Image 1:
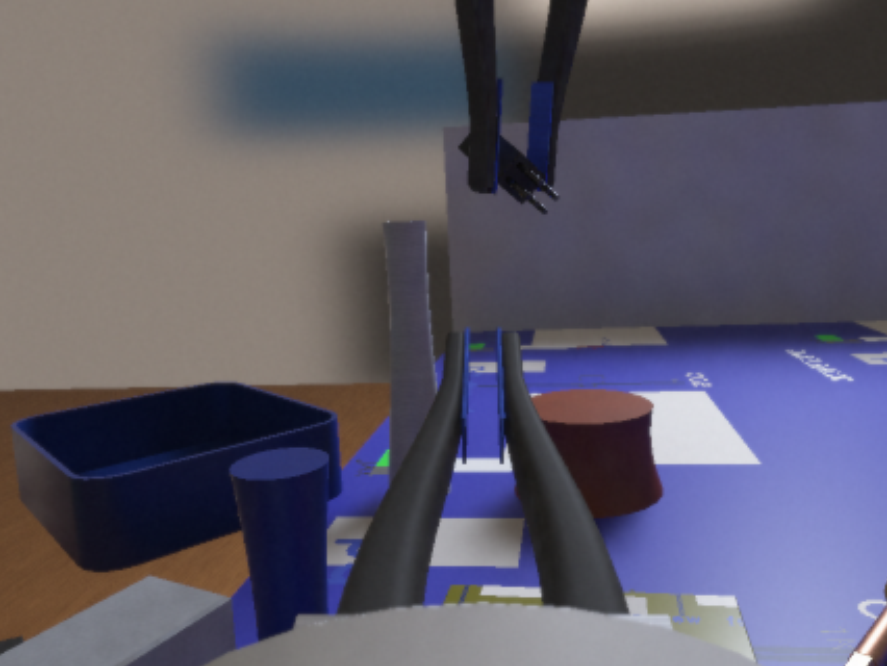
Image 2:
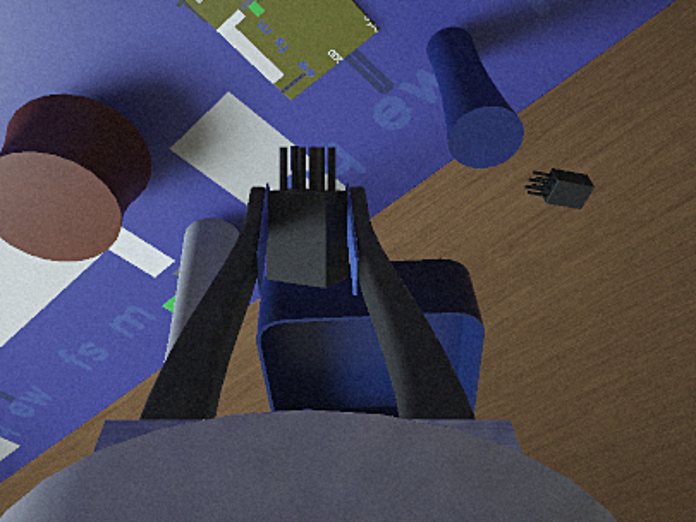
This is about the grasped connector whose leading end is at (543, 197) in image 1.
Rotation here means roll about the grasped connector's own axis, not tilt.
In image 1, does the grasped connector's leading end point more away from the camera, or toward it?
Toward
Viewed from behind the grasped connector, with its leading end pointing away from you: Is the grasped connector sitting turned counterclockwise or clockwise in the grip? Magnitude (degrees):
31° counterclockwise
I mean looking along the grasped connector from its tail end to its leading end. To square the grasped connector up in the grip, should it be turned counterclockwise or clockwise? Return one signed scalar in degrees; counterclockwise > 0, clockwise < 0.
-31
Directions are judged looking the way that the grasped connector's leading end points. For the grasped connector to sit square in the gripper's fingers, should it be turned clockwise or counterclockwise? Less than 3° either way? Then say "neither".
Clockwise
